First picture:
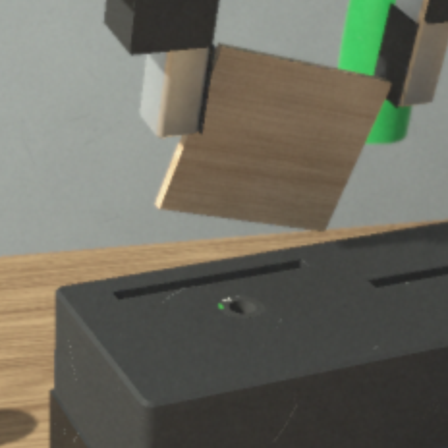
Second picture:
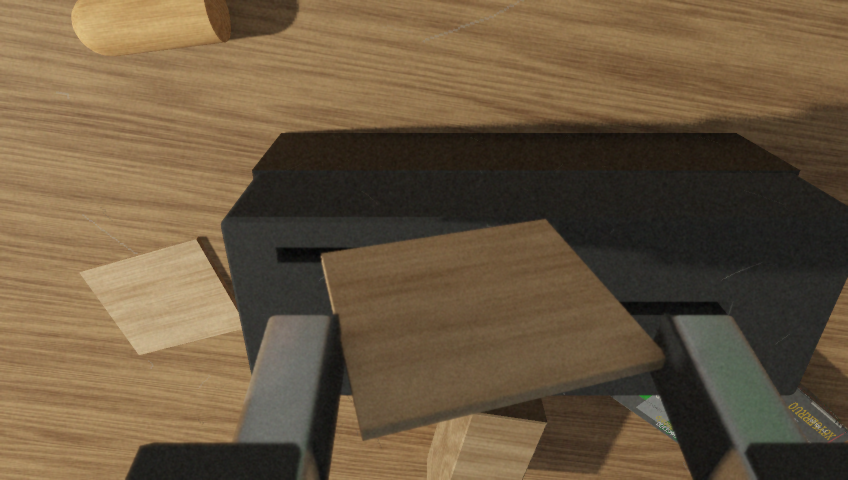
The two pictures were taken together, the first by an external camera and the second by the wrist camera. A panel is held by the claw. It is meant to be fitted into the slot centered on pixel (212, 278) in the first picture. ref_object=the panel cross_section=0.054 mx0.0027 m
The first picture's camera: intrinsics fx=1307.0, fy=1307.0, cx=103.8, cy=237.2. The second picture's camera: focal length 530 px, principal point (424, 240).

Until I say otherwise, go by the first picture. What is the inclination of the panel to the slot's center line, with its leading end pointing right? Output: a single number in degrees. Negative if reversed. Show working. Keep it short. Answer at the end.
Leading end at (242, 218)
30 mm back along its center line: (284, 120)
If it were straight, that would be at (250, 114)
The difference has a component of 34.7 px right
At about 3.85 px/mm, that's 34.7 / 3.85 = 9.0 mm
Its tail end leans asin(9.0 / 30) = 17° that way, so its leading end points left
=> -17
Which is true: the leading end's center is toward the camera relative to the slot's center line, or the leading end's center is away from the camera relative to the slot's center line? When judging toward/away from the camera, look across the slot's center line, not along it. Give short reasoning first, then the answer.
The first picture: leading end at (242, 218), slot at (212, 278)
The second picture: leading end at (438, 239), slot at (385, 255)
Let g be the gap along the axis, d the offset away from the first picture's camera, and s the offset to the right in the first picture
s ≈ 6.9 mm
In the first picture it looks 16.6 mm out along the axis: 0.89 g + 0.46 d - 0.01 s = 16.6
In the second picture it looks -5.1 mm out along the axis: 0.51 g - 0.81 d + 0.3 s = -5.1
Solving: g = 10.7 mm, d = 15.6 mm
=> away
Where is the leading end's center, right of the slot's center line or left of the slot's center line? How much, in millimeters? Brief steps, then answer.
Leading end at (242, 218), slot at (212, 278)
Gap along the axis ≈ 10.7 mm
Pushed straight in, it lands at (240, 254)
Its miss has a component of 25.7 px right
Scale that way ≈ 3.72 px/mm
Offset = 25.7 / 3.72 = 6.9 mm
=> right, 6.9 mm
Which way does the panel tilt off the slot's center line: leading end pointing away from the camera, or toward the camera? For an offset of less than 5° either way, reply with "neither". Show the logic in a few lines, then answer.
If it were straight, the panel would be seen about 66° from end-on
It's seen about 69° from end-on
Its tail end leans 69 - 66 = 3° away from the camera, so its leading end points toward the camera
=> neither
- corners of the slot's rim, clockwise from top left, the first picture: (111, 291), (300, 259), (309, 266), (118, 299)
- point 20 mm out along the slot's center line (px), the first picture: (217, 209)
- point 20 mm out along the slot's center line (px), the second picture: (379, 300)
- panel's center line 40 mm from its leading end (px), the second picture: (509, 367)
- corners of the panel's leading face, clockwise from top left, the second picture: (321, 253), (545, 218), (543, 227), (322, 263)
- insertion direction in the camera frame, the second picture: [0.00, -0.48, 0.88]
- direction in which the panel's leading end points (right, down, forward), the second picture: [-0.28, -0.55, 0.78]
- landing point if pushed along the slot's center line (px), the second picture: (437, 219)
